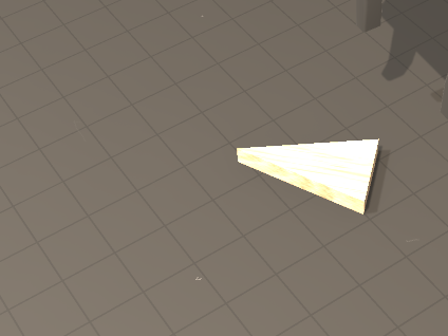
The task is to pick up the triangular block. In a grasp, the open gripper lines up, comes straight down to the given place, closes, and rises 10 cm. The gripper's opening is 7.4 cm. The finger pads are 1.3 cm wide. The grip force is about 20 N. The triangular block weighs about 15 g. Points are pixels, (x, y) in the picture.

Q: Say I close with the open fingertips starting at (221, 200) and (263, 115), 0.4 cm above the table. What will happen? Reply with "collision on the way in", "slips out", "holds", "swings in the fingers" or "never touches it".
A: holds
